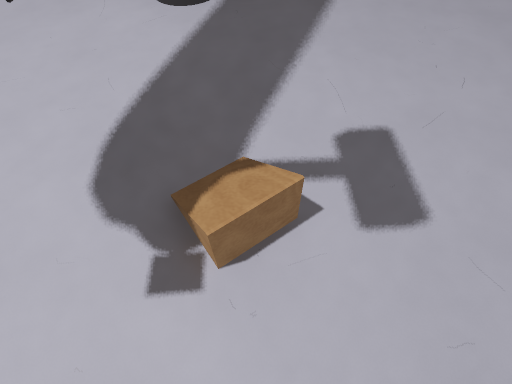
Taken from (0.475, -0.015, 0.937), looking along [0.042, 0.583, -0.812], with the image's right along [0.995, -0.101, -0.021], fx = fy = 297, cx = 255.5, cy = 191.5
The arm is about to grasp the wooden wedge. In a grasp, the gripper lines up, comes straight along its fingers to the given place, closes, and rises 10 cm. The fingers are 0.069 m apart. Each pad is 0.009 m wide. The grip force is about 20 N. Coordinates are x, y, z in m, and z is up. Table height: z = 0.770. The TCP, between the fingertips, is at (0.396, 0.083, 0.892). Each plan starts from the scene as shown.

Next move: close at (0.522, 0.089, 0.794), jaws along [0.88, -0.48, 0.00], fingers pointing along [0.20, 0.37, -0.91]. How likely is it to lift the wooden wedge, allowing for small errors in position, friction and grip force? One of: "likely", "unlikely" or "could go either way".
unlikely

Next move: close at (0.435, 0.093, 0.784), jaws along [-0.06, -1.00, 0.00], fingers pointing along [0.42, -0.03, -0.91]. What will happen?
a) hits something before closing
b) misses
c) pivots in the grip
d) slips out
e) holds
d
